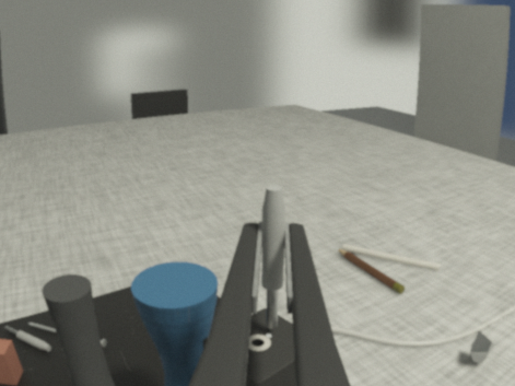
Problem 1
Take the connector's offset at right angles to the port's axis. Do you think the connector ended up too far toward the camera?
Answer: No

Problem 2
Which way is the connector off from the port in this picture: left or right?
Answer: right

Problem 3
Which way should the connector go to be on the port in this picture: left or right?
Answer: left
